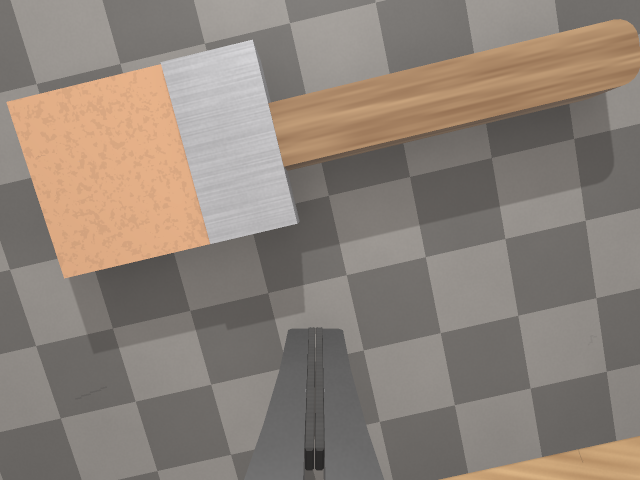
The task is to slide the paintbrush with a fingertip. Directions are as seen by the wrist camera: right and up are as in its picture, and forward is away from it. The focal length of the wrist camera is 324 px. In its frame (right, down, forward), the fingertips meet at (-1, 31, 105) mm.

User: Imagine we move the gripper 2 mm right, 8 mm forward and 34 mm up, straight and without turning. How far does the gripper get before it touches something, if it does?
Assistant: About 15 mm

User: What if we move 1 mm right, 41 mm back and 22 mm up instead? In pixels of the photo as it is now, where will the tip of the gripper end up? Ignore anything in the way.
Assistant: (317, 284)
